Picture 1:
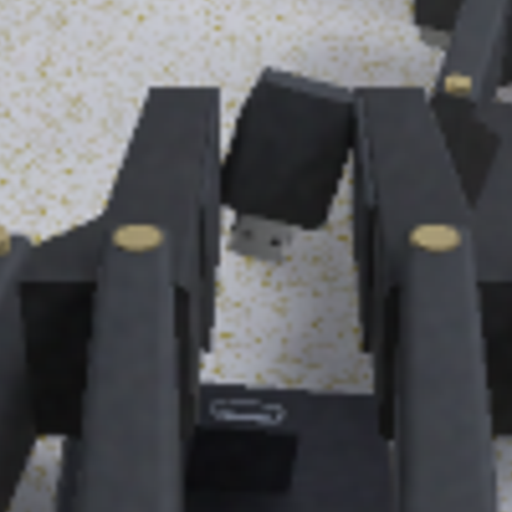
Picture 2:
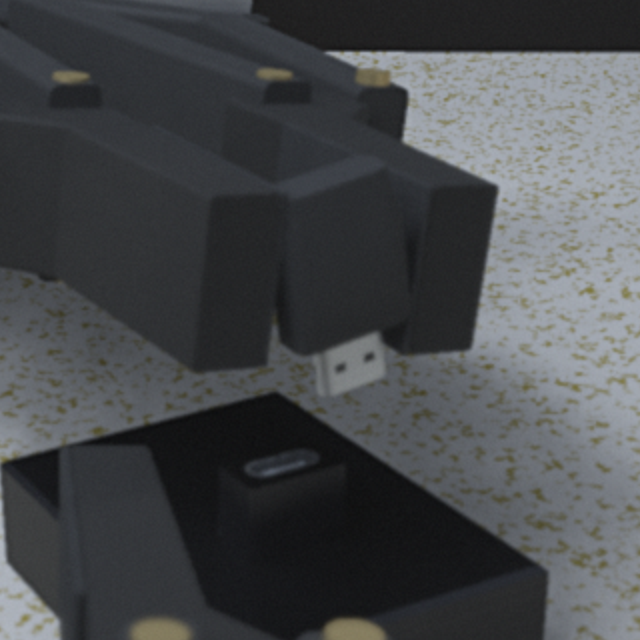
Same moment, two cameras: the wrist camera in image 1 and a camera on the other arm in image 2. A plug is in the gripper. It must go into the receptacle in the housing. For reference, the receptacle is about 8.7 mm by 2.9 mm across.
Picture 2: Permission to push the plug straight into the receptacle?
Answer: Not yet. Tilt the plug's rear end 7 degrees to the right and 5 degrees away from the viewer, pivoting on its bottom. Twist it 3 degrees anticlockwise, as seen from its rear end. Shift the plug 7.9 mm to the left and 10.9 mm away from the viewer. Then push it straight in.
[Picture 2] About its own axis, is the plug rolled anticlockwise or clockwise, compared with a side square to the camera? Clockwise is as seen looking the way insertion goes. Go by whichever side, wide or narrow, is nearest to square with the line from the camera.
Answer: Anticlockwise
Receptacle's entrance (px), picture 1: (246, 411)
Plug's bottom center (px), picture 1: (254, 255)
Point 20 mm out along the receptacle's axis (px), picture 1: (266, 281)
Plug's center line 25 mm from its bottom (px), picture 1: (309, 87)
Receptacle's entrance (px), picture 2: (282, 463)
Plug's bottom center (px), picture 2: (351, 384)
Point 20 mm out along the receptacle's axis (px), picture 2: (283, 311)
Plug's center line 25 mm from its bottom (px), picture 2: (327, 178)
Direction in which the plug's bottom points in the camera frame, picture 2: [0.20, 0.86, 0.46]
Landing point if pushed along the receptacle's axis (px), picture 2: (348, 508)
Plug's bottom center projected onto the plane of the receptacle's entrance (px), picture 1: (240, 353)
